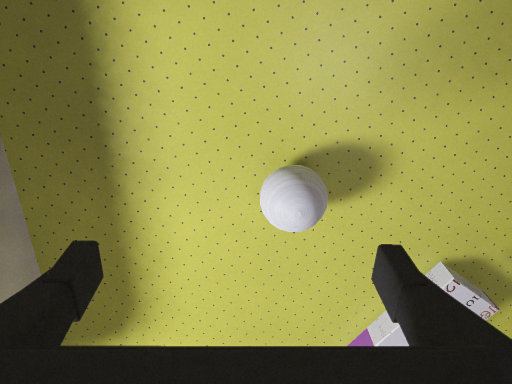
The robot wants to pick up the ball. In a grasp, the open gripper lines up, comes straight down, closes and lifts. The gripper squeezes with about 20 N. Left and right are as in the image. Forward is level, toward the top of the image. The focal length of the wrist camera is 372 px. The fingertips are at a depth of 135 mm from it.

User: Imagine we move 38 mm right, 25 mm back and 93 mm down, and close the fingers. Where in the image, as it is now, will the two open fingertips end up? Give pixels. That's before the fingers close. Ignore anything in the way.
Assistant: (223, 204) and (381, 206)

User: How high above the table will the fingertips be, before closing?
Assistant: 20 mm

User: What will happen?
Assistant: It's held firmly, and lifts cleanly.
